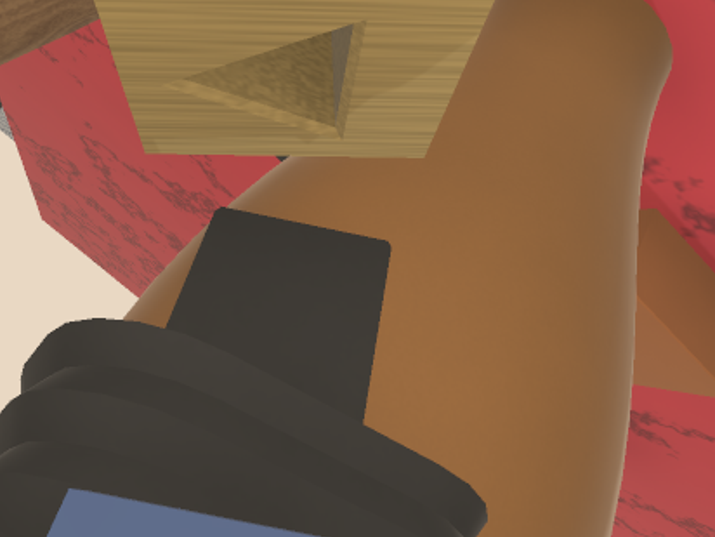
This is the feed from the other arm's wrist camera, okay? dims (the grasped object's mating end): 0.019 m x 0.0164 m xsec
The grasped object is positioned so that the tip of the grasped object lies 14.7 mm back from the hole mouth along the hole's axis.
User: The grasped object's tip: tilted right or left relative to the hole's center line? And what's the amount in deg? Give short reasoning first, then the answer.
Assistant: Tip at (301, 252)
20 mm back along its center line: (251, 432)
If it were straight, that would be at (303, 455)
The difference has a component of 50.9 px left
At about 10.82 px/mm, that's 50.9 / 10.82 = 4.7 mm
Its back end leans asin(4.7 / 20) = 14° that way, so its tip points right
So: right, 14 degrees
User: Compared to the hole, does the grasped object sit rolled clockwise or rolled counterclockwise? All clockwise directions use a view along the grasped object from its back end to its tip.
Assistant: clockwise
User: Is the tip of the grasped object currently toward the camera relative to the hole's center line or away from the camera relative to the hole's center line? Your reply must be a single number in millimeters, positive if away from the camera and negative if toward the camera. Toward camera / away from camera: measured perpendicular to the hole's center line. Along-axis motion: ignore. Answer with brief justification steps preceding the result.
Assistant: Tip at (301, 252), hole at (289, 87)
Gap along the axis ≈ 14.7 mm
Pushed straight in, it lands at (300, 136)
Its miss has a component of 48.6 px away from the camera
Scale that way ≈ 4.43 px/mm
Offset = 48.6 / 4.43 = 11.0 mm
So: +11.0
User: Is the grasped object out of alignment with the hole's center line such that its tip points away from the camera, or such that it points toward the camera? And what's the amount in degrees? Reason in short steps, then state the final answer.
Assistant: If it were straight, the grasped object would be seen about 71° from end-on
It's seen about 55° from end-on
Its back end leans 71 - 55 = 16° toward the camera, so its tip points away from the camera
So: away, 16 degrees
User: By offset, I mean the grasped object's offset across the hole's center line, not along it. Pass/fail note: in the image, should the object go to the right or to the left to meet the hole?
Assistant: To the left
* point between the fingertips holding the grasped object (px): (239, 516)
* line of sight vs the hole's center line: 57 degrees
